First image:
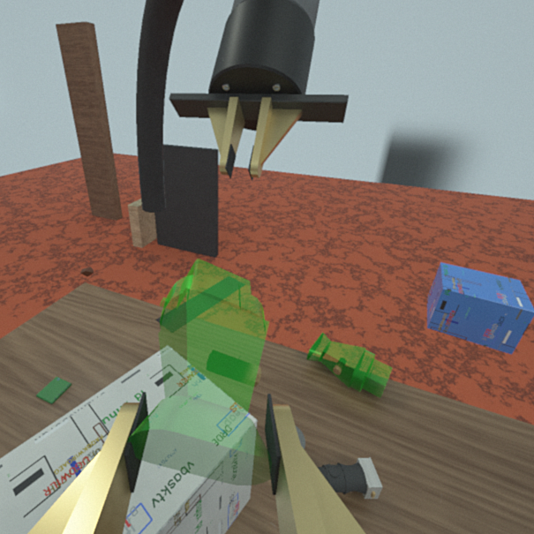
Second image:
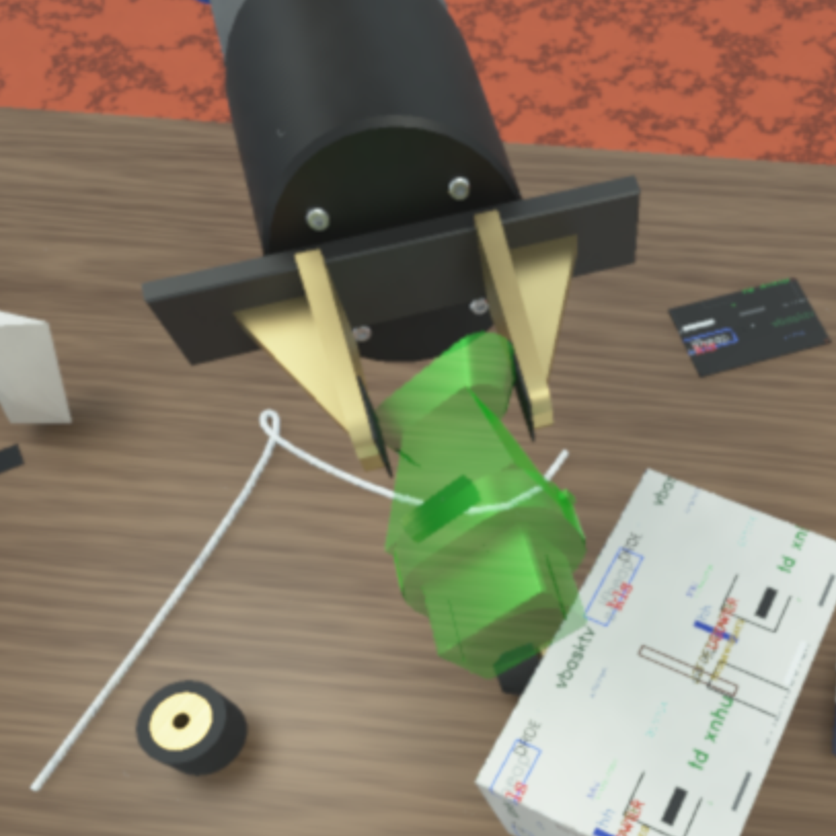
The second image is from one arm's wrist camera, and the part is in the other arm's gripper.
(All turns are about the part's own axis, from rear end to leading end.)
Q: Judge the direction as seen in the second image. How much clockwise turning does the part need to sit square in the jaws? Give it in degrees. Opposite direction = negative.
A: 27

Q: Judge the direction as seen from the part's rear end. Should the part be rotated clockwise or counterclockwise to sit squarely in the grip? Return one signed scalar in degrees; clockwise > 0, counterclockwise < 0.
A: -27

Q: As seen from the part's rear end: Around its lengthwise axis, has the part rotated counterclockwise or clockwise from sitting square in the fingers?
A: clockwise
